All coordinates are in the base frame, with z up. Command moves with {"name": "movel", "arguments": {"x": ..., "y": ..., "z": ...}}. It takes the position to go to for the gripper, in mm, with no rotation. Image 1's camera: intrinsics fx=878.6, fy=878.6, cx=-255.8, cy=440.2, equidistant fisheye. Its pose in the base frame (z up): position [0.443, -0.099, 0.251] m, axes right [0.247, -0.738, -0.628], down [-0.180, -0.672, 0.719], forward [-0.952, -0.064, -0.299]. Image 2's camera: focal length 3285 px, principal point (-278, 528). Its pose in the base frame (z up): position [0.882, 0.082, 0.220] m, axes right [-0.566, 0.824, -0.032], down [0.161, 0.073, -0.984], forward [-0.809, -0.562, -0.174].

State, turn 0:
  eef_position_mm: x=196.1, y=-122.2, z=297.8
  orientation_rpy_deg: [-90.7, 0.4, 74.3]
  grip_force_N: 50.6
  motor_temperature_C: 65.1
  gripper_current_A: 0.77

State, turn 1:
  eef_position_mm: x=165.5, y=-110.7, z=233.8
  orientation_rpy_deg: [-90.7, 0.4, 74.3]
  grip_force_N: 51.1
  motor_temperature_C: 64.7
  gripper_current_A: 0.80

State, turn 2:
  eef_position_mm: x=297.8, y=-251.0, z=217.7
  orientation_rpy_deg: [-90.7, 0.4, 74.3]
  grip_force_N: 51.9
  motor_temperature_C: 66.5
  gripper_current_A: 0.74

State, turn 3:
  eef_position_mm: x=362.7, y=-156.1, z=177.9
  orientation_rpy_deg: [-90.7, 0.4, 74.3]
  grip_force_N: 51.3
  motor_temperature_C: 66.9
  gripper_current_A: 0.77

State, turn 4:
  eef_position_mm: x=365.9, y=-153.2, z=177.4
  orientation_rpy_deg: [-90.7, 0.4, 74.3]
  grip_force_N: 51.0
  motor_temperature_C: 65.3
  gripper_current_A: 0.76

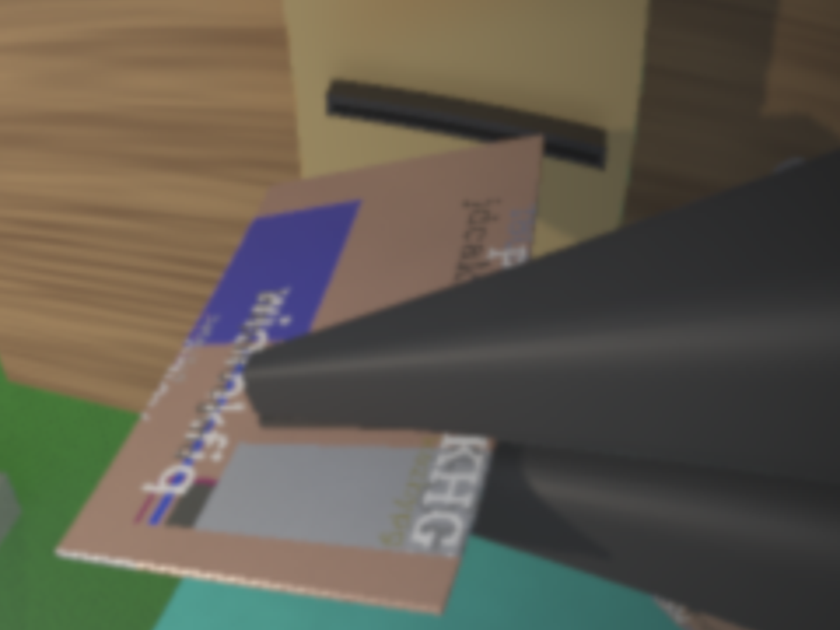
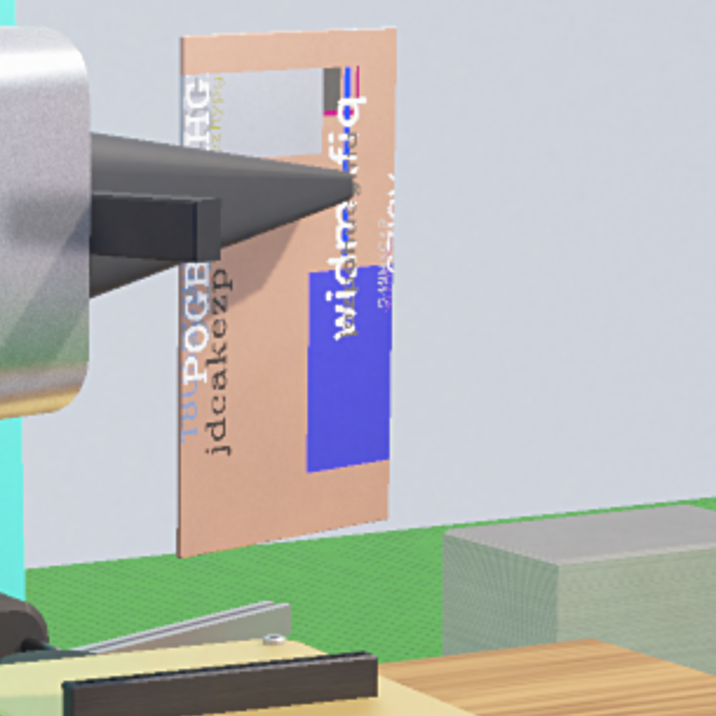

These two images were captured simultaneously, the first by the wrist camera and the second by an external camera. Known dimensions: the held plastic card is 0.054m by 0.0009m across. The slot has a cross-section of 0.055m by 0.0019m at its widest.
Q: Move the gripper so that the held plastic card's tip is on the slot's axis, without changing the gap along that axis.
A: {"name": "movel", "arguments": {"x": 370.5, "y": -163.2, "z": 177.4}}
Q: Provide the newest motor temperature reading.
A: 65.3 C
